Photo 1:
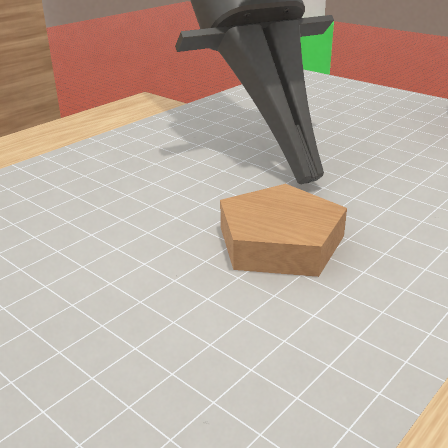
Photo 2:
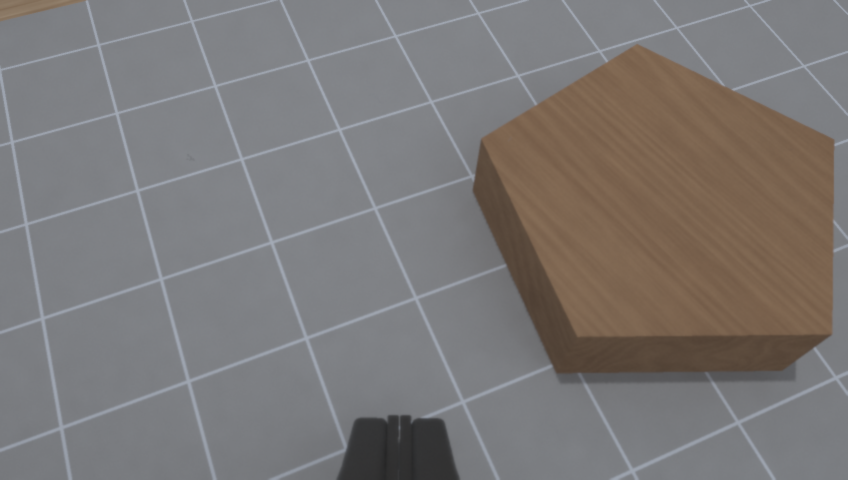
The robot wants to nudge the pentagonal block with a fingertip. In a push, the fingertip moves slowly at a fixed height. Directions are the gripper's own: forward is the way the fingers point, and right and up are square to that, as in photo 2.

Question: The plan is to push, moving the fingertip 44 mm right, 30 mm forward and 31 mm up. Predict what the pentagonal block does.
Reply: It slides along with almost no turn.

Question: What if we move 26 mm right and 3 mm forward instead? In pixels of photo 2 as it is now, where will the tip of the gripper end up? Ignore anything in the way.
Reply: (526, 438)
